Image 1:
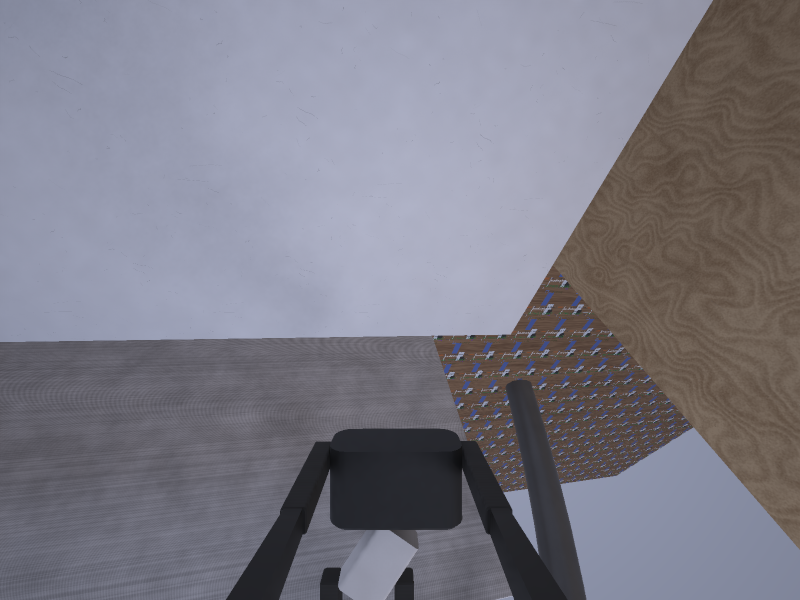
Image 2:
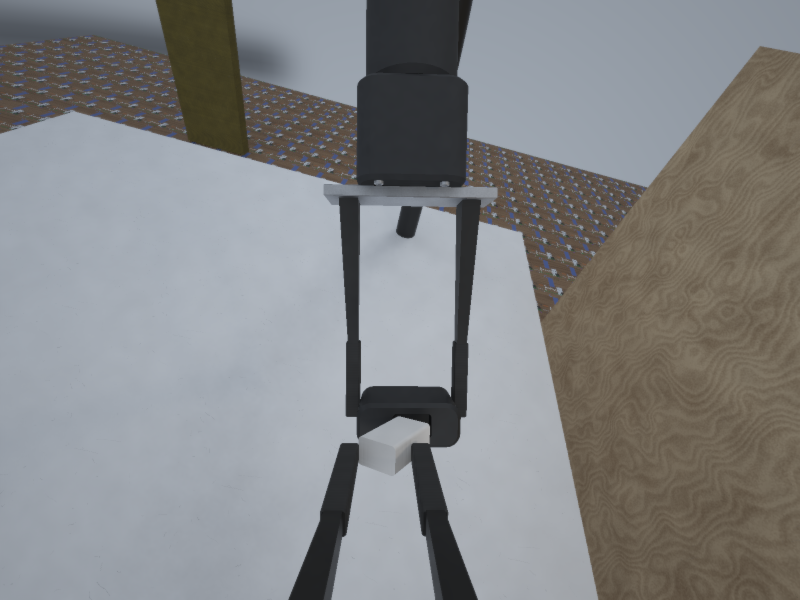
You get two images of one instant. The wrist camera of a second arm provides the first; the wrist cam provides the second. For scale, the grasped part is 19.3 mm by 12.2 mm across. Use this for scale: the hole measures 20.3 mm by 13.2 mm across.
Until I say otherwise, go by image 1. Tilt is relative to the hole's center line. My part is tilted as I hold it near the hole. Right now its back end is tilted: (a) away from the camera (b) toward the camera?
b

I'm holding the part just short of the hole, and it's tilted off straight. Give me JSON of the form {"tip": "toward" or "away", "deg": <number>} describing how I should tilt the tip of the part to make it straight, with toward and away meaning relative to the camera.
{"tip": "toward", "deg": 2.4}

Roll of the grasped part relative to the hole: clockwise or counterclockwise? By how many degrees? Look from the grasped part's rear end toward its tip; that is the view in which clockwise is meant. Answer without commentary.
0.0°

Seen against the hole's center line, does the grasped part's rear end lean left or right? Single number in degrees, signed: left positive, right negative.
34.2

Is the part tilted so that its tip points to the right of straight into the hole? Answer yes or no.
yes

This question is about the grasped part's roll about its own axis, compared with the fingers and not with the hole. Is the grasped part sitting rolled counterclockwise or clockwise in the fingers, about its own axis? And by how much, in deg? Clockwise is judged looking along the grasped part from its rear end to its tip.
0.6° clockwise

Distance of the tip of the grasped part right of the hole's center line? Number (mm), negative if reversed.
-0.3
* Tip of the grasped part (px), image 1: x=399, y=527
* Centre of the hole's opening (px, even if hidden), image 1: x=399, y=514
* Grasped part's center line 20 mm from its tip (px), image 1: x=372, y=567
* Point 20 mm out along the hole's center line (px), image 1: x=400, y=561
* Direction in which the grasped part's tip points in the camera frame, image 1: [0.56, -0.83, 0.04]
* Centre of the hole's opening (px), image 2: x=412, y=426
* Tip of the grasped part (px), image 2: x=412, y=431
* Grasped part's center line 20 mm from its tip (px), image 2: x=390, y=446
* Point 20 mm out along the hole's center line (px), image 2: x=415, y=444
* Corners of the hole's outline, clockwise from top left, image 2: x=392, y=413, x=431, y=413, x=431, y=438, x=392, y=438
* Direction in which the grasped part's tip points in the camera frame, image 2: [0.54, 0.01, 0.84]
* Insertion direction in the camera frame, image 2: [-0.02, -0.03, 1.00]
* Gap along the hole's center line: 5.7 mm
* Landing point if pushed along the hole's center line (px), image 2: x=411, y=427
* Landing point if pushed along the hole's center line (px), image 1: x=399, y=513

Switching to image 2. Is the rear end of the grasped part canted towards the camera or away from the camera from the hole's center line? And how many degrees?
9.4° towards
